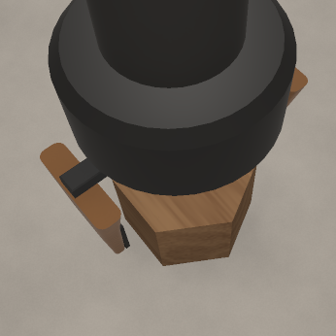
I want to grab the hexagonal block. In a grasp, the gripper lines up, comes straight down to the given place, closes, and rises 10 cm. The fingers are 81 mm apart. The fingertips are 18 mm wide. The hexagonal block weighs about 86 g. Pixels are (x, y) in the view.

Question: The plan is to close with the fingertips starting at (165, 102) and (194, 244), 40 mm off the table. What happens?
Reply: It's held firmly, and lifts cleanly.
